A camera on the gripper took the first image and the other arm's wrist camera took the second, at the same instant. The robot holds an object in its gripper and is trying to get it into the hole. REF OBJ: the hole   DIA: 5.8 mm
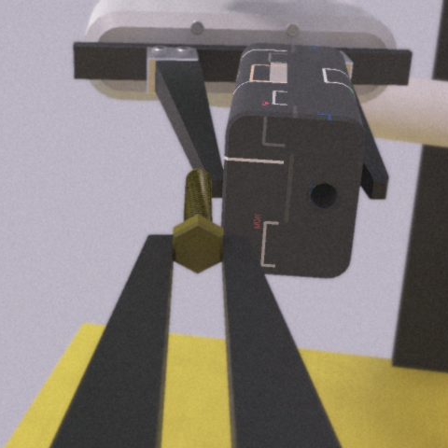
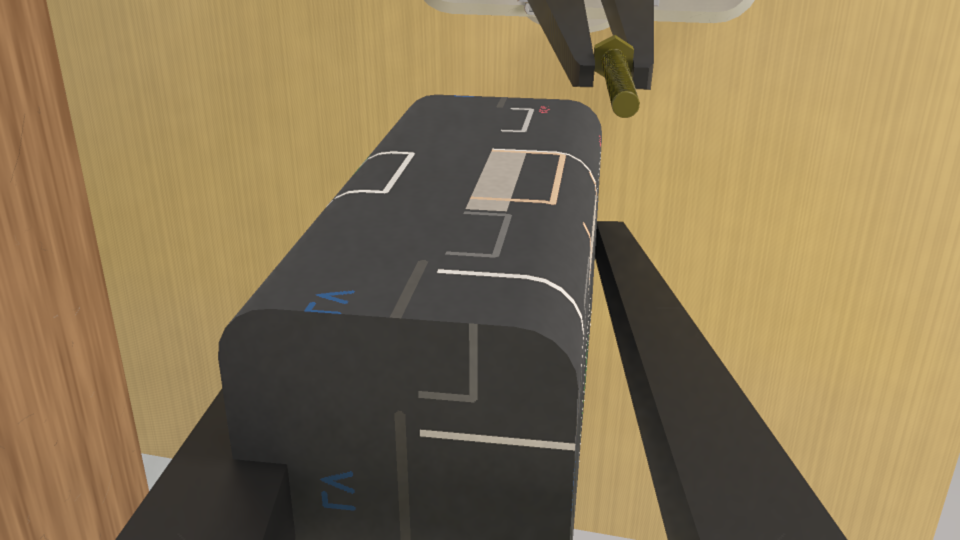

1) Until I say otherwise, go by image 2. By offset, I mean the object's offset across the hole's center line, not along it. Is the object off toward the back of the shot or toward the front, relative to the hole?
Toward the front

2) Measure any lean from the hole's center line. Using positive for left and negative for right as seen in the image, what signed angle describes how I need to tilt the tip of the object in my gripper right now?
6°

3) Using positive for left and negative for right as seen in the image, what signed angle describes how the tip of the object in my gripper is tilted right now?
-6°

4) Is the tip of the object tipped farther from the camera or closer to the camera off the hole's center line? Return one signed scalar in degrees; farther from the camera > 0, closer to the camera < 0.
1
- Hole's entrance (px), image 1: (324, 197)
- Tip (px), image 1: (198, 180)
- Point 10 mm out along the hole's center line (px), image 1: (326, 215)
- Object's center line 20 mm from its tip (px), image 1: (197, 218)
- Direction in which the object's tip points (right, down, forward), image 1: [-0.01, -0.39, 0.92]
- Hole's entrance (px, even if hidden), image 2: (454, 208)
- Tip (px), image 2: (625, 105)
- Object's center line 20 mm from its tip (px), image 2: (617, 73)
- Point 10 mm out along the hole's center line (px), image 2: (465, 186)
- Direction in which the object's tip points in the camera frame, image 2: [-0.06, 0.46, -0.88]
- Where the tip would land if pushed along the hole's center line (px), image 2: (625, 146)
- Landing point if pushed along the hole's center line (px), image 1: (208, 140)
